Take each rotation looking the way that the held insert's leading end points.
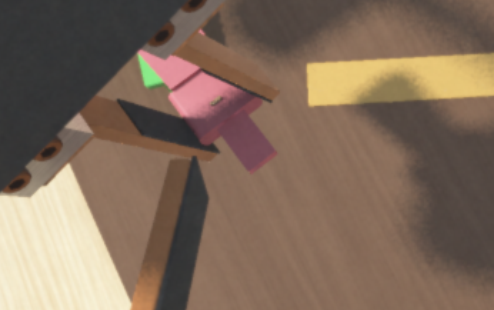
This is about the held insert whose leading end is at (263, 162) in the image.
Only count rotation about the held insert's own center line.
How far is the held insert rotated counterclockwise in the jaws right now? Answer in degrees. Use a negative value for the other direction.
+15
